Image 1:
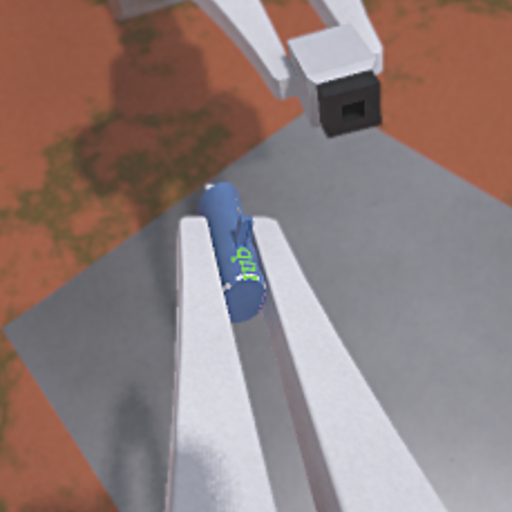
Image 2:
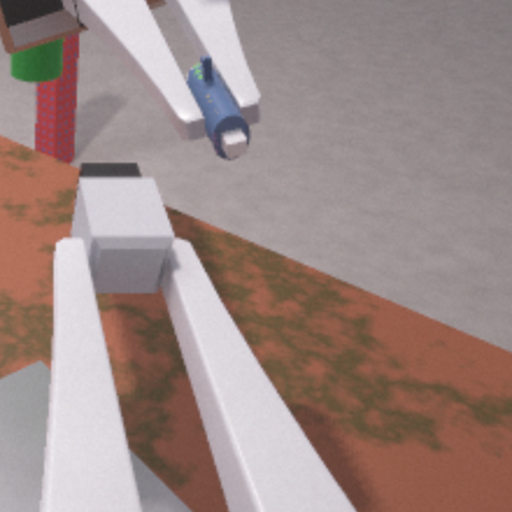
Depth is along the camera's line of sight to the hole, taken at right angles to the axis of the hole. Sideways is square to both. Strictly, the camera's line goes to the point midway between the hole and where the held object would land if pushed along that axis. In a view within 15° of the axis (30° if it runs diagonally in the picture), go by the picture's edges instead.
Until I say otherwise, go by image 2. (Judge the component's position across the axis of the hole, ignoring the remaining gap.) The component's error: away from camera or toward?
Away from the camera.
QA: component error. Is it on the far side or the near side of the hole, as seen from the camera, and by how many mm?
Far side, 16 mm
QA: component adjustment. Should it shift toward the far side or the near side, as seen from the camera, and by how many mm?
Near side, 16 mm
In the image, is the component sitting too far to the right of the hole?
Yes
